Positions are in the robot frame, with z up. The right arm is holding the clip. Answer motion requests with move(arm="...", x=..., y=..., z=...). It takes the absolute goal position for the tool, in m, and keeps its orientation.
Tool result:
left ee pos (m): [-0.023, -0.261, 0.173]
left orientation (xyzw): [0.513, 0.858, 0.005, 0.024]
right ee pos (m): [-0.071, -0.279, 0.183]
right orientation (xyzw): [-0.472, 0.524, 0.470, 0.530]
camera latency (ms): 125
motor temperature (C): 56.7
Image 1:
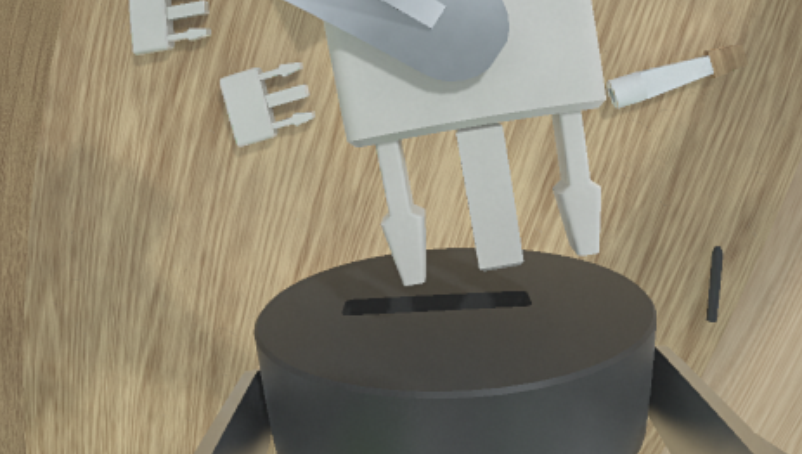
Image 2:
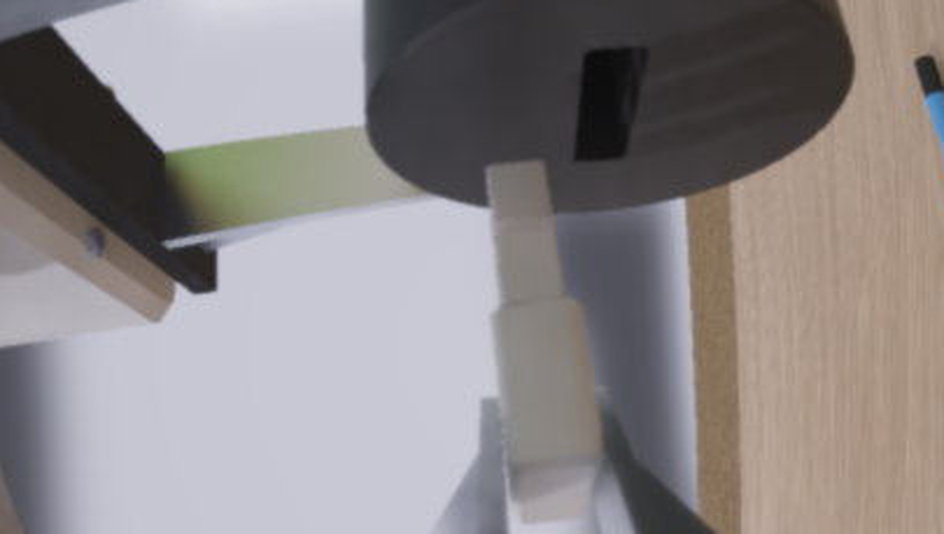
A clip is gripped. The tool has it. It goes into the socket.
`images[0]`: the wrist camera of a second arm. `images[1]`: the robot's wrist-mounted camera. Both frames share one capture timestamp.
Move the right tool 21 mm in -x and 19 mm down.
move(arm="right", x=-0.092, y=-0.279, z=0.164)
